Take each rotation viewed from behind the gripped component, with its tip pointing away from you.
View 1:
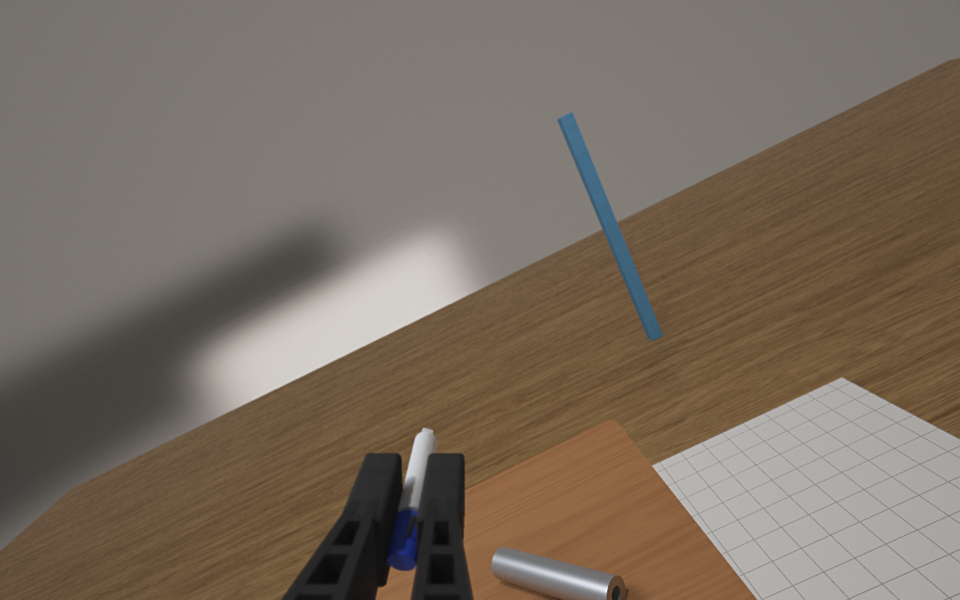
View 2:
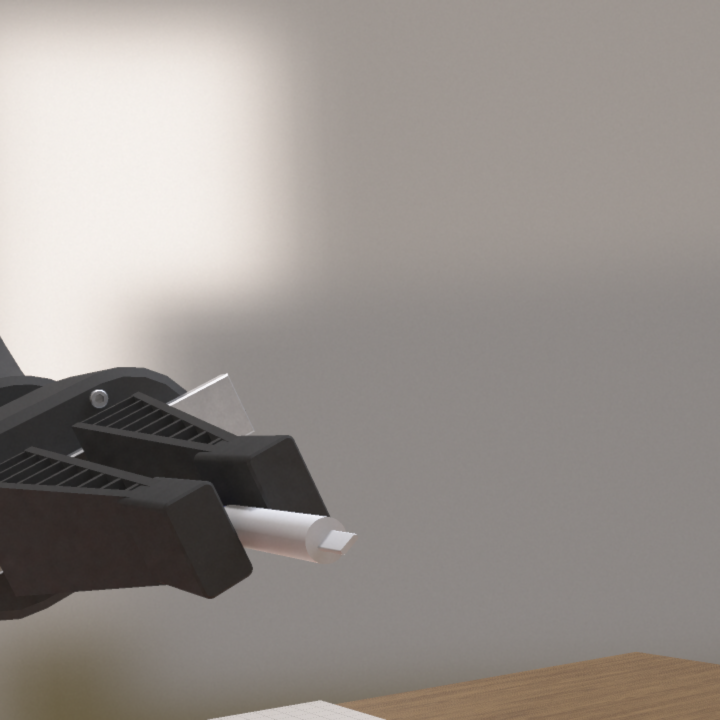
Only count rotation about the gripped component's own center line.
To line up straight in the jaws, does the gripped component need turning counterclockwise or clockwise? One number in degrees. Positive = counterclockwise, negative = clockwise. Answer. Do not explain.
18
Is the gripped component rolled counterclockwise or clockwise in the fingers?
clockwise
